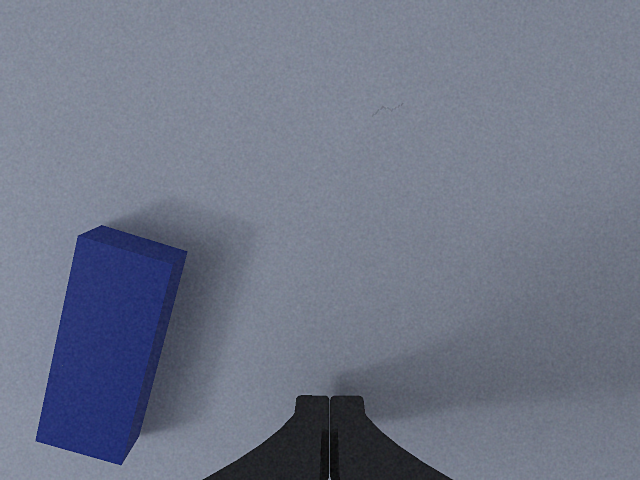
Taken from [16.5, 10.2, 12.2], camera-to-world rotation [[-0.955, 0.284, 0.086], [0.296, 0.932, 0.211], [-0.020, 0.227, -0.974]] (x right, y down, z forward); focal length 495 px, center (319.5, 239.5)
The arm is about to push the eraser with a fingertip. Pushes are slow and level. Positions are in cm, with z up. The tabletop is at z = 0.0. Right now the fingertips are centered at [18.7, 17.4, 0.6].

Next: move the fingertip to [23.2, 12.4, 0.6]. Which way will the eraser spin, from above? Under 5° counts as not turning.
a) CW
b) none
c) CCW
c

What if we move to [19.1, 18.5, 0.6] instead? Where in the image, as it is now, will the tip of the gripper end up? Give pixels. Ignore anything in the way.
[328, 458]

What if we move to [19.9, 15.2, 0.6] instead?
[259, 360]
